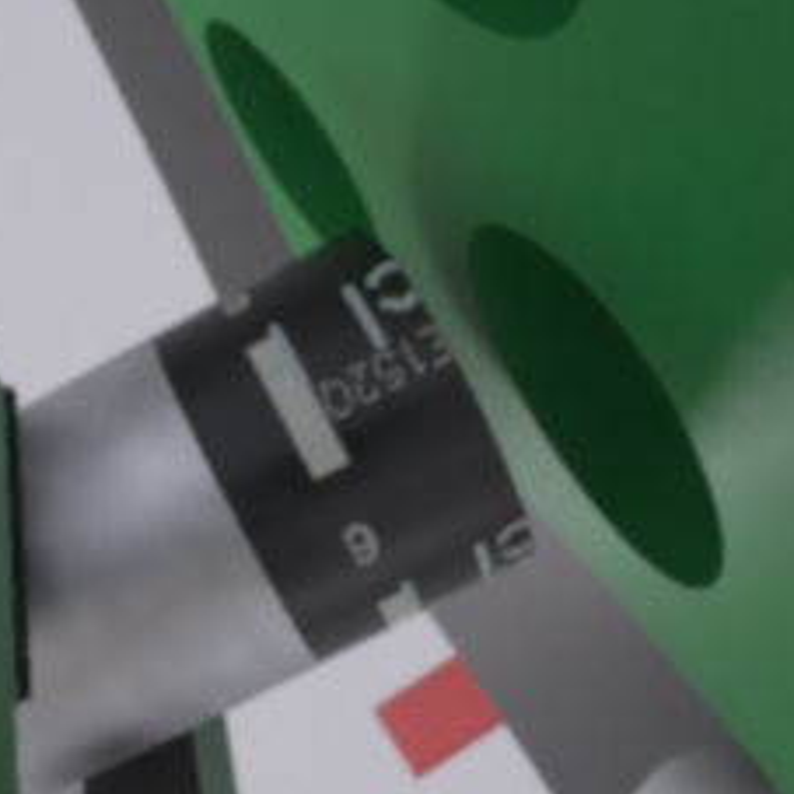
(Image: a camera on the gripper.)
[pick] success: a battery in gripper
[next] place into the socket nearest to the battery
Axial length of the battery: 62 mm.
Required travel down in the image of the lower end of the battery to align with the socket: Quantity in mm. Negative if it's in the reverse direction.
8.1

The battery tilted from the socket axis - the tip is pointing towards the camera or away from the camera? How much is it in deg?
6° towards

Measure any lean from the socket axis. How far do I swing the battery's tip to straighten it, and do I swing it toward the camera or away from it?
6°, away from the camera

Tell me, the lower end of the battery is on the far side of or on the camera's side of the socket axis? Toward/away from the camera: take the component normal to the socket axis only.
far side

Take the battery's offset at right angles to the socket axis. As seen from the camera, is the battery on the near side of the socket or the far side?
far

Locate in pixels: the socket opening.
(590, 409)

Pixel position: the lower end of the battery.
(448, 388)

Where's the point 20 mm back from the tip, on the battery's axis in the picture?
(252, 491)

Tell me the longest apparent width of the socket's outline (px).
428

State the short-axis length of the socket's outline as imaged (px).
127

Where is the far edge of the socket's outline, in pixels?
(542, 434)

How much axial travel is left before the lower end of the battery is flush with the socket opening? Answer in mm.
6.4 mm

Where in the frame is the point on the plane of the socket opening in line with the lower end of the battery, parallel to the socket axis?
(505, 350)
